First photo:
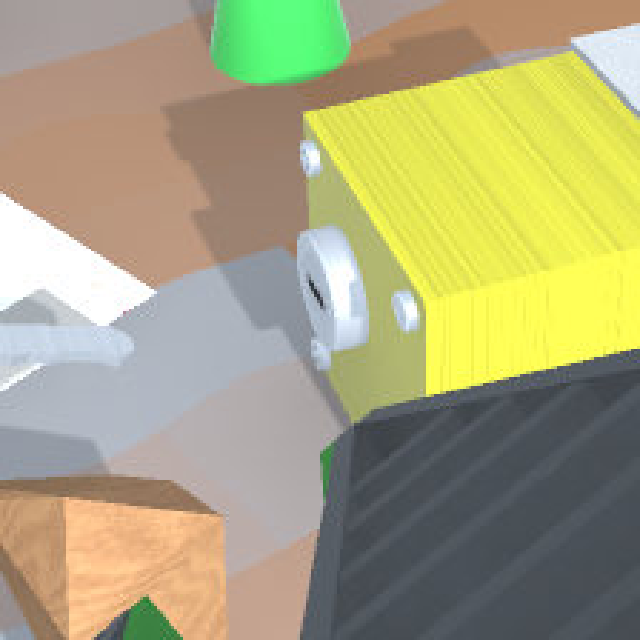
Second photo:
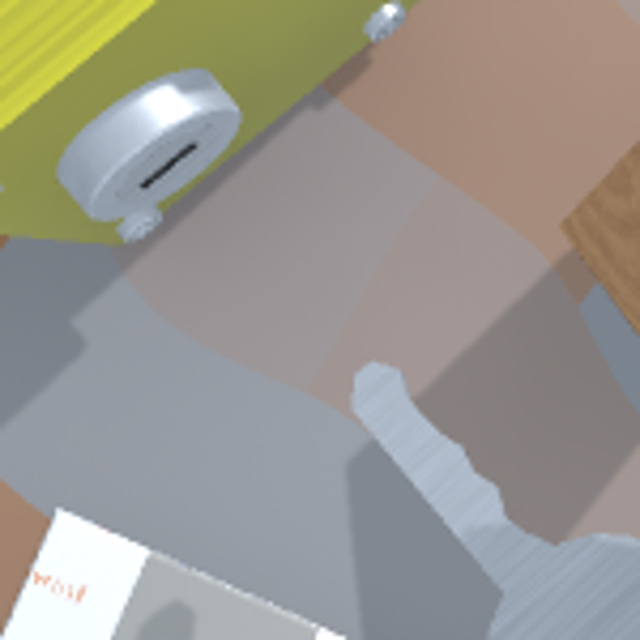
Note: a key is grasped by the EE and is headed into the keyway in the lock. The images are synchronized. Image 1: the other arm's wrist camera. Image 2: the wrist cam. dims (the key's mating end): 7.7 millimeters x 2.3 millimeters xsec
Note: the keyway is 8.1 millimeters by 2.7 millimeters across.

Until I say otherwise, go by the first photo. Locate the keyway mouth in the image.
(315, 292)
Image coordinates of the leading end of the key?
(130, 348)
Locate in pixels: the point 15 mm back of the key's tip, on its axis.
(42, 348)
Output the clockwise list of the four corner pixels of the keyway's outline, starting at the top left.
(307, 271), (323, 300), (324, 313), (308, 284)
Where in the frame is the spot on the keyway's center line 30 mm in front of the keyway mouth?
(139, 336)
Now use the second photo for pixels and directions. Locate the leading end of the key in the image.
(366, 371)
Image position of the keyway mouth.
(168, 165)
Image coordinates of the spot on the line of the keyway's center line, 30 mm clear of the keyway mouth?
(336, 371)
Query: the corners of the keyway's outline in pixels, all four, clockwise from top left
(136, 187), (191, 141), (200, 144), (145, 189)
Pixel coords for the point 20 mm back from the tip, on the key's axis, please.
(475, 500)
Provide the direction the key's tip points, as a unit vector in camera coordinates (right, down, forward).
[-0.65, -0.66, 0.37]
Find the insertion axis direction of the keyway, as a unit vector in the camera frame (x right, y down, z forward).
[-0.63, -0.77, 0.00]
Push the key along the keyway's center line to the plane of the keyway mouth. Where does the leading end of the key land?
(185, 150)
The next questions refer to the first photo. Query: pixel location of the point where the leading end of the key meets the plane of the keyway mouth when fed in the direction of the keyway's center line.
(321, 299)
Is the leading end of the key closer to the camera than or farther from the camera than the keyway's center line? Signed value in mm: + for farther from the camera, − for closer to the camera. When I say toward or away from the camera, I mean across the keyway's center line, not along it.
-2.2
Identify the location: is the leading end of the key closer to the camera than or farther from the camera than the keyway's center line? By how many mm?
2.2 mm closer
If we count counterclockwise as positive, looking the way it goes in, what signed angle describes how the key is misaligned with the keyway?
-12°
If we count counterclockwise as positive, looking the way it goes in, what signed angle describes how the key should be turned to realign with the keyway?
12°
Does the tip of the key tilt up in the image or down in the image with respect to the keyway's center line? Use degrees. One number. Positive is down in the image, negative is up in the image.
13
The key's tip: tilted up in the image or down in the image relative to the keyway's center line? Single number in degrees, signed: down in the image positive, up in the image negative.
13
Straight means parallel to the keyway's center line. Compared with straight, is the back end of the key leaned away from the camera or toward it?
Toward the camera
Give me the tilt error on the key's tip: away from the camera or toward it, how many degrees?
Away from the camera, 18°
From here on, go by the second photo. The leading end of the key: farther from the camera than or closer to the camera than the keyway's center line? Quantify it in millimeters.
0.9 mm closer
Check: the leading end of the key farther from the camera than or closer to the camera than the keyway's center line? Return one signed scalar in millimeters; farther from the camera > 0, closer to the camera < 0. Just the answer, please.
-0.9
